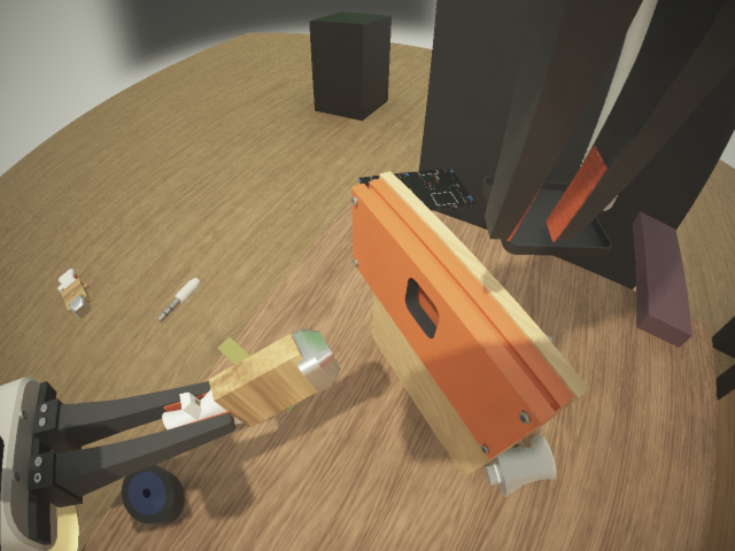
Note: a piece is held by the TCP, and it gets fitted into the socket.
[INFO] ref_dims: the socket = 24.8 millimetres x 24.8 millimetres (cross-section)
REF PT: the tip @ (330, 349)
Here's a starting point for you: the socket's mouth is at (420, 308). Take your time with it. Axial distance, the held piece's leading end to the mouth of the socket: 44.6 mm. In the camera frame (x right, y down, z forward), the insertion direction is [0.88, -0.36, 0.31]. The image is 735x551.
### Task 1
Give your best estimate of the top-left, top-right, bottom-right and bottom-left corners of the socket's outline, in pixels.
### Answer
(409, 272), (441, 313), (431, 343), (403, 304)
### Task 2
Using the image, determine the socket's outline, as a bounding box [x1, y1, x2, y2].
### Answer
[403, 272, 441, 343]
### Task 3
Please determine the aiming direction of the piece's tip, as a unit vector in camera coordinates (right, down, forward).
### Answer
[0.86, -0.48, 0.16]
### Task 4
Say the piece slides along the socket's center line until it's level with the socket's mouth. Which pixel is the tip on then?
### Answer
(420, 308)
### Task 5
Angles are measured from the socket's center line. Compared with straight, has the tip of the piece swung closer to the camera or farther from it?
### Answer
closer
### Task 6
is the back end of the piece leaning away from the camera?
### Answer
yes
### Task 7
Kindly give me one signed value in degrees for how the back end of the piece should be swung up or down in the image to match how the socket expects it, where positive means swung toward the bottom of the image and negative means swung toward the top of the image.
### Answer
-6°
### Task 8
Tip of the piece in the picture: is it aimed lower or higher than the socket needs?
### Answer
higher
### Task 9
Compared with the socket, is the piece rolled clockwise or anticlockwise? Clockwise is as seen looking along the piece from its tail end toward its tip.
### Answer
anticlockwise
